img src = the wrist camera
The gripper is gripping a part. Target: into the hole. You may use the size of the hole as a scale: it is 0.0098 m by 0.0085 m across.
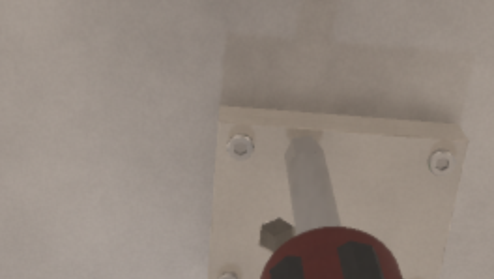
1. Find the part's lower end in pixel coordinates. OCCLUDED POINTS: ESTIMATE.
(303, 151)
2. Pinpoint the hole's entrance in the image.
(277, 236)
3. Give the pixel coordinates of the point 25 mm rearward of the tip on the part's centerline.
(313, 202)
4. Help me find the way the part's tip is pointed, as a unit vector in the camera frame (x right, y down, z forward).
[-0.01, -0.55, 0.83]
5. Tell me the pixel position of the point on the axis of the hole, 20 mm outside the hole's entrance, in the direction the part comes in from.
(280, 274)
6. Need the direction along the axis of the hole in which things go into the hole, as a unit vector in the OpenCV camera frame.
[0.01, -0.48, 0.88]
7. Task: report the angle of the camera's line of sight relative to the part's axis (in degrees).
25
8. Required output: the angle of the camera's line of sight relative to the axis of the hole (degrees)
25
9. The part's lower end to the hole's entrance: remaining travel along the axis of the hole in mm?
2.2 mm
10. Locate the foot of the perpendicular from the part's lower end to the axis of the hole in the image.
(277, 240)
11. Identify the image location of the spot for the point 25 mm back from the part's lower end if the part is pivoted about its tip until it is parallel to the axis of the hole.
(310, 193)
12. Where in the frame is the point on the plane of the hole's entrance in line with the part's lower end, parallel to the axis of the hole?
(302, 148)
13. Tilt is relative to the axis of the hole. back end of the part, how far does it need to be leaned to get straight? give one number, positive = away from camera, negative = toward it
-5°
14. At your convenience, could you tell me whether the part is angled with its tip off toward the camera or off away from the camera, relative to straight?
Toward
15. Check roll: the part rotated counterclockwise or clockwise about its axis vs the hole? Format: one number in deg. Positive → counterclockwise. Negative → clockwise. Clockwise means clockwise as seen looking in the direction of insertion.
-18
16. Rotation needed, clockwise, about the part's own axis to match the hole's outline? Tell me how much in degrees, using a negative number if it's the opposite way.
-18
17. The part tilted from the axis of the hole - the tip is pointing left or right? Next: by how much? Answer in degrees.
1° left
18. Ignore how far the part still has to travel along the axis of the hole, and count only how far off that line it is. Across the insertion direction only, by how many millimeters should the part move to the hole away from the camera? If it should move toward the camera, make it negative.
+21.4 mm
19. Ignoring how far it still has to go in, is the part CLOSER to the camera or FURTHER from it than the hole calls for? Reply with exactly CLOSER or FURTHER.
CLOSER
